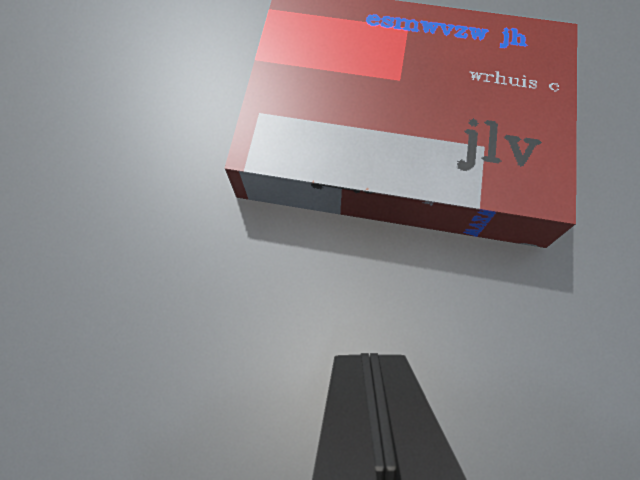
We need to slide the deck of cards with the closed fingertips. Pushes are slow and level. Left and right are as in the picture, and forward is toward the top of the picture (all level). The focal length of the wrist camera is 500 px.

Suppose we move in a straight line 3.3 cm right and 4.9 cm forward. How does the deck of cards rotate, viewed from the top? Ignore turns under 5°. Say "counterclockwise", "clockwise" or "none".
counterclockwise
